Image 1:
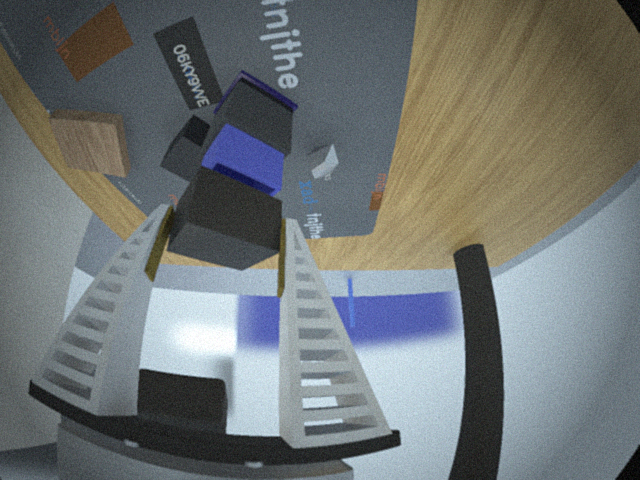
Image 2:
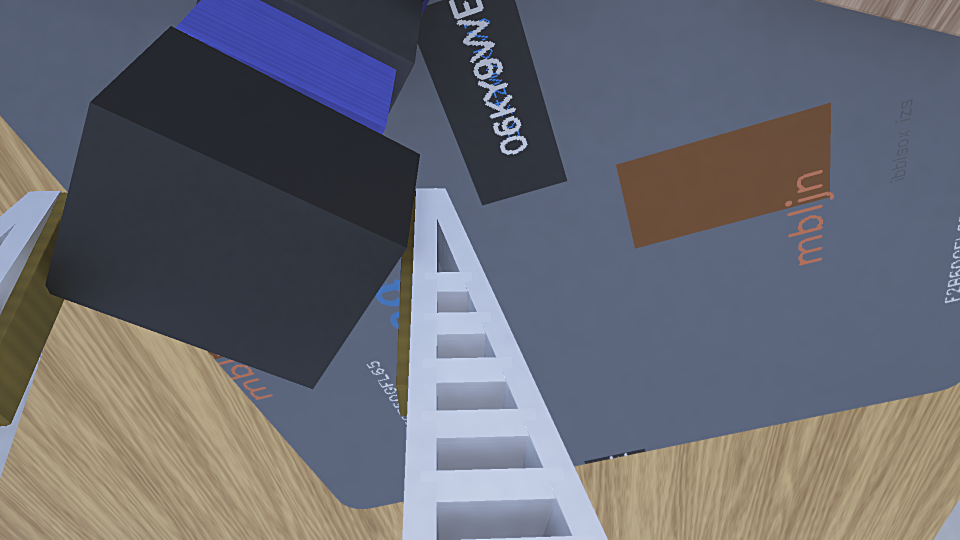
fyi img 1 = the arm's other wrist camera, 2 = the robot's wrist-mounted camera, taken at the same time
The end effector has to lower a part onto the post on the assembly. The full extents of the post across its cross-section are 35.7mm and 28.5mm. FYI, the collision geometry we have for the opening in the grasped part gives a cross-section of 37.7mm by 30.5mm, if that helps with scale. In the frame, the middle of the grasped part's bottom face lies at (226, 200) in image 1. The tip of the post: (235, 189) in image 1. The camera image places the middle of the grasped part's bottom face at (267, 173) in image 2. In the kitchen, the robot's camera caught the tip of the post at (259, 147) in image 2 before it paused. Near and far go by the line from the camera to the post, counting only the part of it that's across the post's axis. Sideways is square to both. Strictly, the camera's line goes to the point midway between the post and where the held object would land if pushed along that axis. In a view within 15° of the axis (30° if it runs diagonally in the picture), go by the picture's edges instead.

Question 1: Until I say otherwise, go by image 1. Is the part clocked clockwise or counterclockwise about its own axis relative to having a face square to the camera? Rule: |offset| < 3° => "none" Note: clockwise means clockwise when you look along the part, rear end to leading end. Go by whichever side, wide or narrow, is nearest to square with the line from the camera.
Clockwise
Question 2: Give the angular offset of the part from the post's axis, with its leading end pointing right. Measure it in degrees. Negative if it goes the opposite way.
-1.4
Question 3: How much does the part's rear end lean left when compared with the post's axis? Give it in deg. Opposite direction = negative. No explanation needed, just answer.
-1.4
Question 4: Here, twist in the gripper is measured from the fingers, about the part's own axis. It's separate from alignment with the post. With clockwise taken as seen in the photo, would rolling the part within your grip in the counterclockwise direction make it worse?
No
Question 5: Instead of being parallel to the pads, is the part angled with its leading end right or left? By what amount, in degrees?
Left, 2.6°
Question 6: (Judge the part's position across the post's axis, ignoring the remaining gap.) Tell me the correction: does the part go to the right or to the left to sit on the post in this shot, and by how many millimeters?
To the right, 3 millimeters
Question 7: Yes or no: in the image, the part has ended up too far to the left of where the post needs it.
Yes
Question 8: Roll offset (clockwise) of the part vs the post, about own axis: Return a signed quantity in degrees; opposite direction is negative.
1.5
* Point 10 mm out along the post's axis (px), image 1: (232, 206)
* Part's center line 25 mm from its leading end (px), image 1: (219, 250)
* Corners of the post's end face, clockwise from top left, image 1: (214, 158), (281, 189), (251, 213), (192, 190)
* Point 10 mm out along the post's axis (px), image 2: (245, 178)
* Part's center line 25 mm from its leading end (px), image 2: (222, 266)
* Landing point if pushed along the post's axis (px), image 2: (276, 151)
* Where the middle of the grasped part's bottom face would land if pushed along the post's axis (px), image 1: (229, 188)
